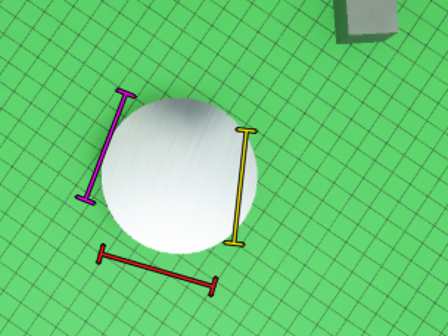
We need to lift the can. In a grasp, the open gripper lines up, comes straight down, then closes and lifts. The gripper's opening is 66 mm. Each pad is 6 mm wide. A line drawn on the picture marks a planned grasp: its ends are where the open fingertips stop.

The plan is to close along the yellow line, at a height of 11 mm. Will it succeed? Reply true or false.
false
